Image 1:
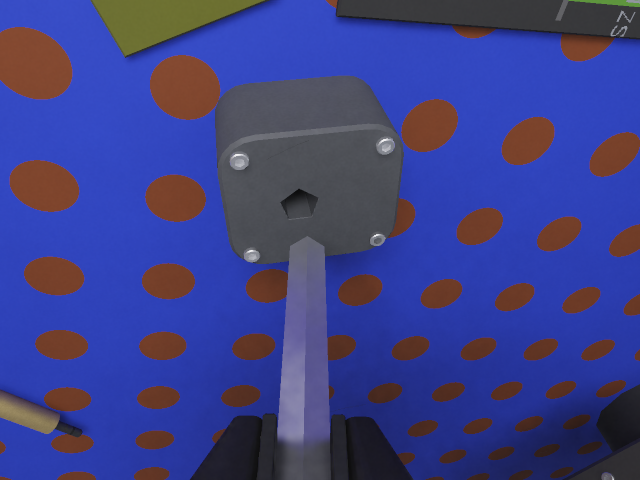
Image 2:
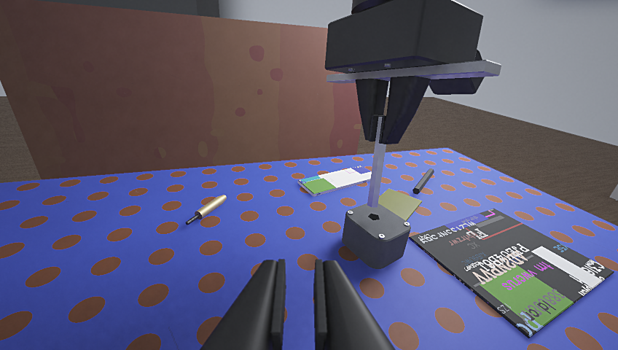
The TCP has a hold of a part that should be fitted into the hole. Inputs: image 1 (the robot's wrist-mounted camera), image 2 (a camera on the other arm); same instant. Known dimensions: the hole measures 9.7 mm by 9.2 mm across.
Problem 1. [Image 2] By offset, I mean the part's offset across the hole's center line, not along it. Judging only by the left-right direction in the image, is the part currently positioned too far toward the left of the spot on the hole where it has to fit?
Yes

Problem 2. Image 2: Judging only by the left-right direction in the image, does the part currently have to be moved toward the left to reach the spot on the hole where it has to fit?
No

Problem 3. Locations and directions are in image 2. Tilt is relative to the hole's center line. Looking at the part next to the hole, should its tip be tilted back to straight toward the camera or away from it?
Its tip should be tilted back away from the camera.

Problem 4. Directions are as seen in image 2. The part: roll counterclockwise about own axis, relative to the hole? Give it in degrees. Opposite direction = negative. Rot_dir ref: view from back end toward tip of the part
-3

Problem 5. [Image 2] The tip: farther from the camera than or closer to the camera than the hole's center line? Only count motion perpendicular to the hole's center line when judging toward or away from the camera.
closer

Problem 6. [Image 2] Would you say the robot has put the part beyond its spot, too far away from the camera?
No
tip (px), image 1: (307, 250)
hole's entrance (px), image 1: (299, 205)
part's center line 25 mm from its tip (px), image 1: (305, 323)
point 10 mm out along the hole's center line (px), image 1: (306, 230)
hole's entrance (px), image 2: (373, 216)
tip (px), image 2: (372, 205)
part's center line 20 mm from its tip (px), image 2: (375, 181)
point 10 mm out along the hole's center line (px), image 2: (375, 206)
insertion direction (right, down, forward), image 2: [-0.06, 0.90, 0.43]
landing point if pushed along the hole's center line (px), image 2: (370, 218)
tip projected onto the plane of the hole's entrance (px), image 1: (299, 219)

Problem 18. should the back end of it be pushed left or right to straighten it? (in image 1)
right
